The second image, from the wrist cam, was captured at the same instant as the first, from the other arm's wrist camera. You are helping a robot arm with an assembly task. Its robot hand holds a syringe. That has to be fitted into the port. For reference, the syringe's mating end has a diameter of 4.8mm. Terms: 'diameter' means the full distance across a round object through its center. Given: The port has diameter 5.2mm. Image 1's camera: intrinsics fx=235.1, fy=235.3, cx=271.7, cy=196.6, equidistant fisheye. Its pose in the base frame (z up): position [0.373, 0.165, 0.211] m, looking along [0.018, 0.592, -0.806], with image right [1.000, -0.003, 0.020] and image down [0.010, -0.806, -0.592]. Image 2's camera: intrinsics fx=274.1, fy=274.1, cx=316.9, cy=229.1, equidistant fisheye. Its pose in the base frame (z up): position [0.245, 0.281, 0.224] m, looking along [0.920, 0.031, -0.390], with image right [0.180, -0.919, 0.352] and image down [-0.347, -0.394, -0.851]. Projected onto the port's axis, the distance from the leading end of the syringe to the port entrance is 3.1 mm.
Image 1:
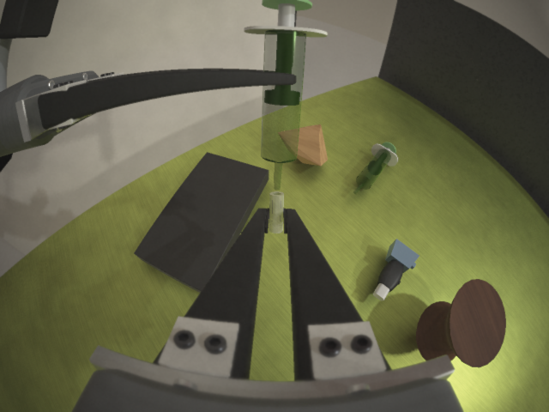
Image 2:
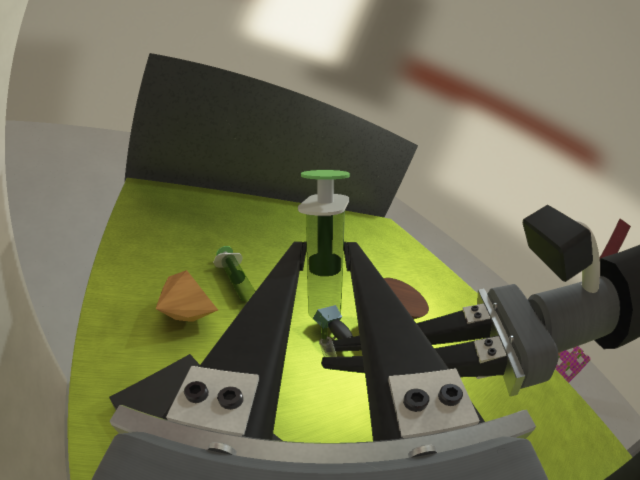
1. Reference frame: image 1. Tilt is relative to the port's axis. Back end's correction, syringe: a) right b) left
b
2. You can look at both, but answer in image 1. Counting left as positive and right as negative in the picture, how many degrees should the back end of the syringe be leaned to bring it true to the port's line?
2°
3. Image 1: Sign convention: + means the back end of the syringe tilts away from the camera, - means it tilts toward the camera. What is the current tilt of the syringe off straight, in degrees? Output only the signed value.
-14
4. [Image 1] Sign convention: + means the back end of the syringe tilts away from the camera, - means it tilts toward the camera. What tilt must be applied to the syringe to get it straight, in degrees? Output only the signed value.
+14
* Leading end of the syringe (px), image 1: (277, 188)
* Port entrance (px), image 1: (276, 193)
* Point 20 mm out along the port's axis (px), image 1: (277, 161)
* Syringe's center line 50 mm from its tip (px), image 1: (281, 106)
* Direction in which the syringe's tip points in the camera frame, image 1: [-0.04, 0.85, 0.53]
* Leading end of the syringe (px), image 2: (324, 337)
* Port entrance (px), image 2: (325, 341)
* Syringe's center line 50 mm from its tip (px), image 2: (324, 271)
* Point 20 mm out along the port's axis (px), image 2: (318, 318)
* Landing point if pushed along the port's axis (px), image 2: (325, 341)
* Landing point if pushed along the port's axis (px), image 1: (276, 193)
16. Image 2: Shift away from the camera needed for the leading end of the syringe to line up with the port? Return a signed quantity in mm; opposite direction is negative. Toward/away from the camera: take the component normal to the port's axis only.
0.0
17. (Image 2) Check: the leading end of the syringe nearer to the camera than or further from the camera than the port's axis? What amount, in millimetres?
0.0 mm
